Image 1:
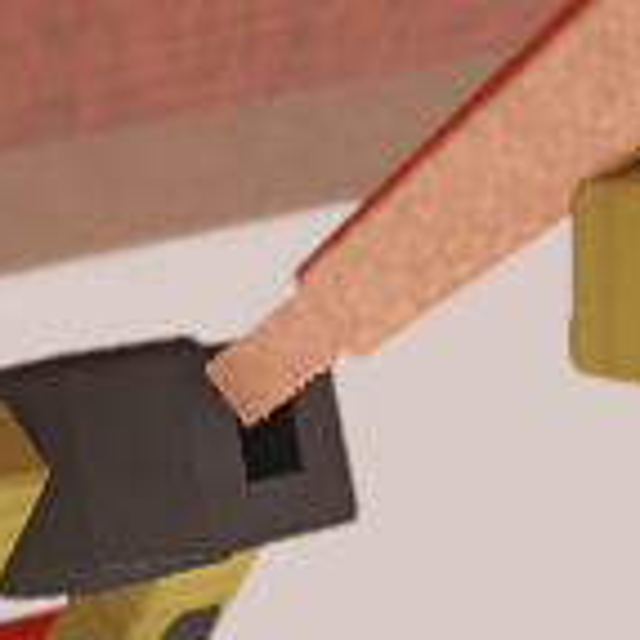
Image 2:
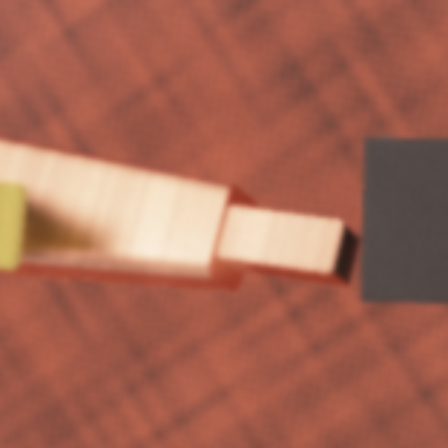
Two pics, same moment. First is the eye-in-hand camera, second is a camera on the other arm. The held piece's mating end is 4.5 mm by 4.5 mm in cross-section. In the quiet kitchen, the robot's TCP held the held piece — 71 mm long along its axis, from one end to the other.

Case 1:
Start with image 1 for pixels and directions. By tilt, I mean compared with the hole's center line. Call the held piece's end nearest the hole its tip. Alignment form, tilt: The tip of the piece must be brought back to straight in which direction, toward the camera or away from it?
The tip must be brought back 6° away from the camera.
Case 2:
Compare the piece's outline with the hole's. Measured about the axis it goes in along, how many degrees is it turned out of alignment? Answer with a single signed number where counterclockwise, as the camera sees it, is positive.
+17 degrees
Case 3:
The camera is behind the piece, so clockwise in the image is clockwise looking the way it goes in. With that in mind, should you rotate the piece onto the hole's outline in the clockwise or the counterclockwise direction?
Rotate it in the clockwise direction.
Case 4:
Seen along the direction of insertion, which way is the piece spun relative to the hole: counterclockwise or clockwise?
It's spun counterclockwise.
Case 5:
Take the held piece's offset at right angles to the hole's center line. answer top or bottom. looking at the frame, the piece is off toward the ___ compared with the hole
top
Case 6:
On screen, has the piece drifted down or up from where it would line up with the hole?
Up
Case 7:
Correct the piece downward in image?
Yes
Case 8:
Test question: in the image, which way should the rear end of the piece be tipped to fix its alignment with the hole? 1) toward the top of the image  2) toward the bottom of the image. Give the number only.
2
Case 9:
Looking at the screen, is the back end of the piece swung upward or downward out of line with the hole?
upward
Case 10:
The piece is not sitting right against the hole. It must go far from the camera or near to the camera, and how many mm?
Far from the camera, by 3.0 mm.
